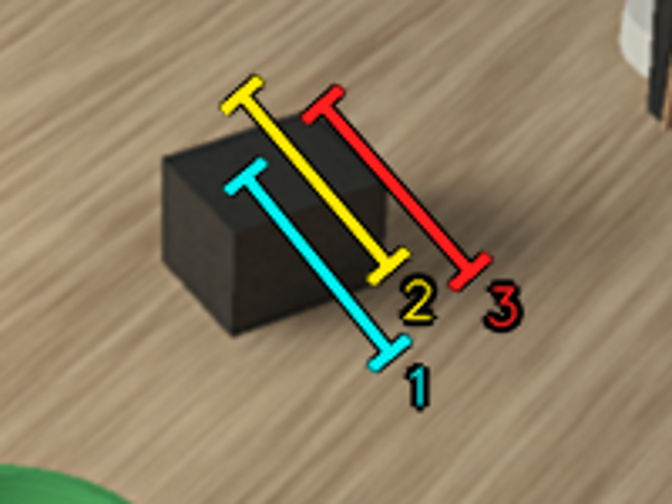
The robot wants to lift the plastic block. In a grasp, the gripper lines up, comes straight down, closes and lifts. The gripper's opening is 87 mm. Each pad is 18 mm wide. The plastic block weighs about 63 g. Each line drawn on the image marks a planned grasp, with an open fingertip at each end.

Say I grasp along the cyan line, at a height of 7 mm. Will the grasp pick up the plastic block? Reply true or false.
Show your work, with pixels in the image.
Open fingertips: (245, 176) and (389, 353)
Way in: clear.
The fingers overlap it by 29 mm from their tips.
Width at the pads: 39 mm
Once gripped, the pads press on it head-on.
Weight: about 63 g
Center of mass: (272, 220), 9 mm horizontally from the middle of where it's gripped
The pads can hold that.
Answer: true
